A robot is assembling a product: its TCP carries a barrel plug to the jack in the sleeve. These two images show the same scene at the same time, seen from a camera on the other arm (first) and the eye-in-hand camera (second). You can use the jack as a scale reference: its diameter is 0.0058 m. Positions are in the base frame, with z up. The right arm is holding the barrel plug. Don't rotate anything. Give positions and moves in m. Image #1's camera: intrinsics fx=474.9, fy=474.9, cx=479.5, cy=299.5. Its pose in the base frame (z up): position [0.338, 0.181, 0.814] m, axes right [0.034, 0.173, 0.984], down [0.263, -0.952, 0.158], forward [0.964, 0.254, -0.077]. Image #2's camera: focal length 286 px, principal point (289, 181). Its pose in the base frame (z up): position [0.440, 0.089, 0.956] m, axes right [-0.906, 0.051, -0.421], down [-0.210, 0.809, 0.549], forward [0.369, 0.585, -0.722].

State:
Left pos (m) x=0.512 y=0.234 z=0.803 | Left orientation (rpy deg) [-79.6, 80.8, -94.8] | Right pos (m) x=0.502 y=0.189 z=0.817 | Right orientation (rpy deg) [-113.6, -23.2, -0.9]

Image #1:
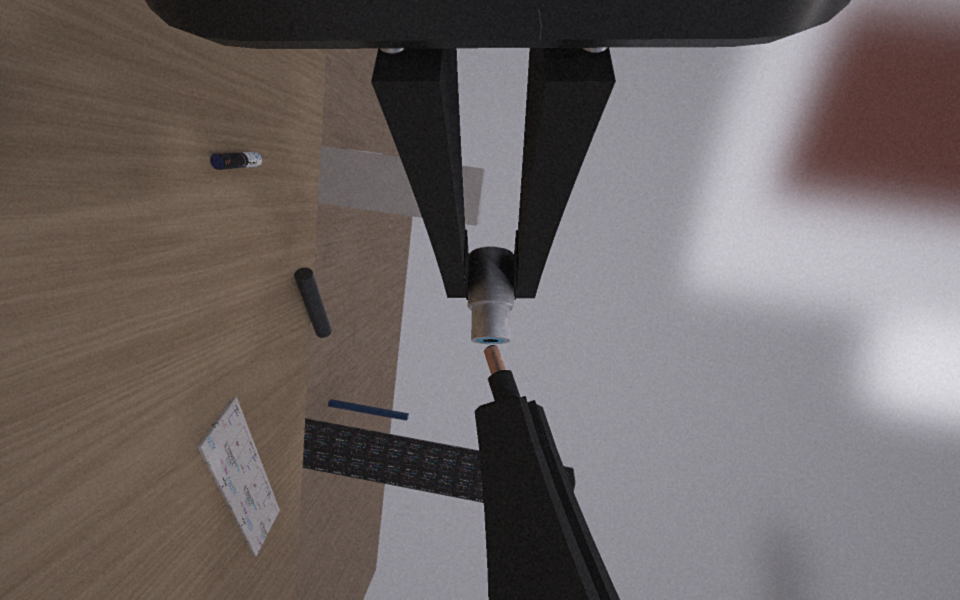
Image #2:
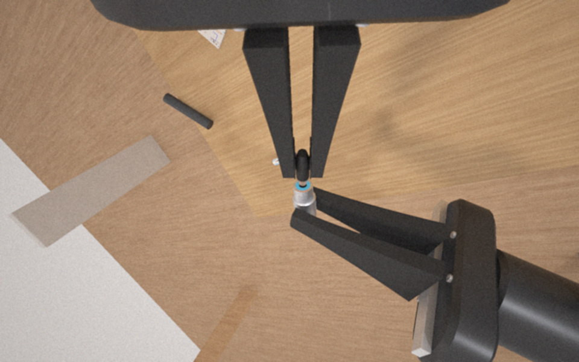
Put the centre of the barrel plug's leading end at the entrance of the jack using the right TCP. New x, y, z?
x=0.502 y=0.191 z=0.817
